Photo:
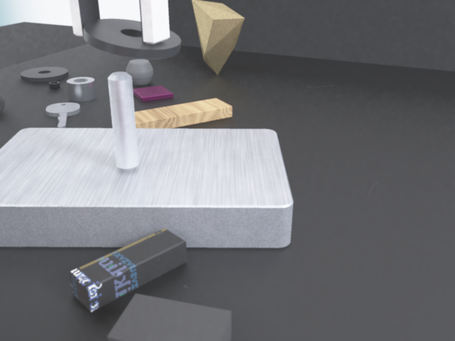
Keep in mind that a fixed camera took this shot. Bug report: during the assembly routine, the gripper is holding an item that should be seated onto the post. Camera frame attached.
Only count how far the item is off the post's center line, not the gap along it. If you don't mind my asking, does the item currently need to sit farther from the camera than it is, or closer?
closer
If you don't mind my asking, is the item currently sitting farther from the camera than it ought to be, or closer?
farther
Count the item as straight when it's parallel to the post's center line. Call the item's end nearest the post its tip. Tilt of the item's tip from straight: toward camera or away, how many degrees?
Away, 7.0°
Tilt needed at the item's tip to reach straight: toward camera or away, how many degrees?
Toward, 7.0°
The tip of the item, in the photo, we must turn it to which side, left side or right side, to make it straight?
right
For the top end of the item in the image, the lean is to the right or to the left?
right
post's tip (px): (119, 73)
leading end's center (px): (132, 42)
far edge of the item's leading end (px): (131, 28)
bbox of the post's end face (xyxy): [111, 71, 127, 75]
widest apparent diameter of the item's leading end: 97 px
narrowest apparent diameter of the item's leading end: 29 px
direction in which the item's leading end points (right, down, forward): [-0.19, 0.85, 0.49]
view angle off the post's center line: 76.0°
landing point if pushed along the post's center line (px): (134, 68)
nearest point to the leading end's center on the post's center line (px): (117, 47)
